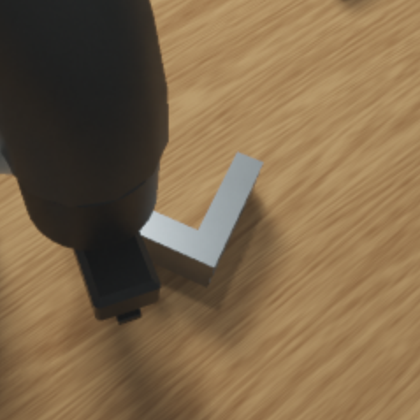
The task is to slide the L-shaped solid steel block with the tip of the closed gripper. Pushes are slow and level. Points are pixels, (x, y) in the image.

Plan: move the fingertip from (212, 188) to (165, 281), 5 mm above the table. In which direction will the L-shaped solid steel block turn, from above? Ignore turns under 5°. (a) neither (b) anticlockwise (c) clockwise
a
